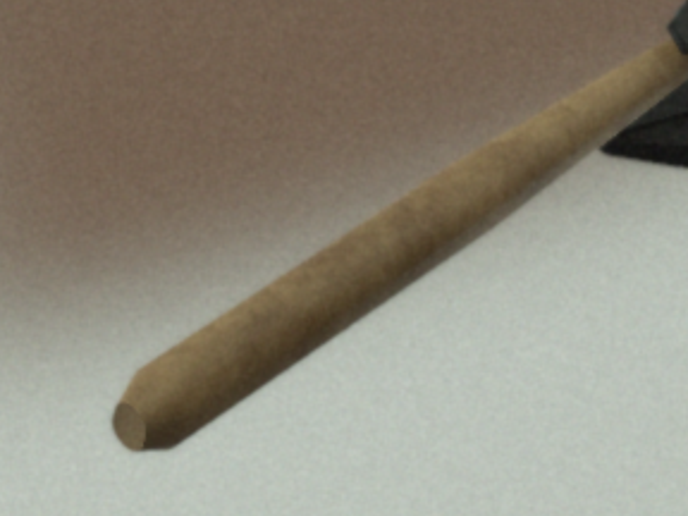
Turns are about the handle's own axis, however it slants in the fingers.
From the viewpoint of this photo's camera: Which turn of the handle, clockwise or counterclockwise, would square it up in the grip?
Clockwise
